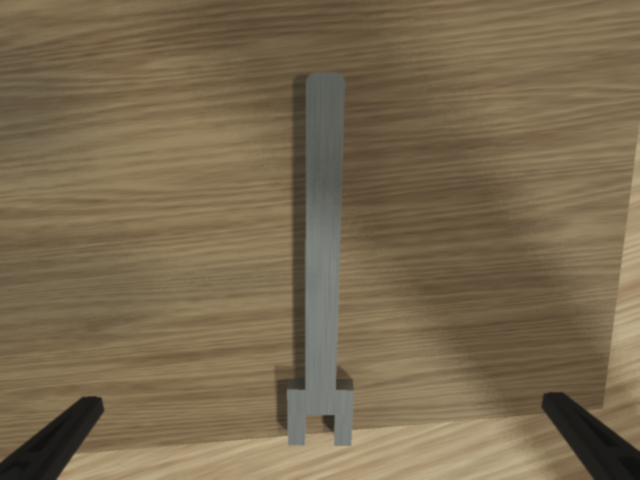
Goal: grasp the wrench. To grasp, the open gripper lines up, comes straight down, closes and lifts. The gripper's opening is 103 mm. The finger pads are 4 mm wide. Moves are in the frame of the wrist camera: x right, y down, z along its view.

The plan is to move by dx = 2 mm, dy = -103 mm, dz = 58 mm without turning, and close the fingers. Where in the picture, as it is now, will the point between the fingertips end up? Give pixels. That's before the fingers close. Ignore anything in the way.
(327, 67)

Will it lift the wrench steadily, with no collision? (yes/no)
no

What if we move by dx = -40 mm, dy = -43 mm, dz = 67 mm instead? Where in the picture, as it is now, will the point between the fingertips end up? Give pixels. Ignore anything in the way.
(219, 227)
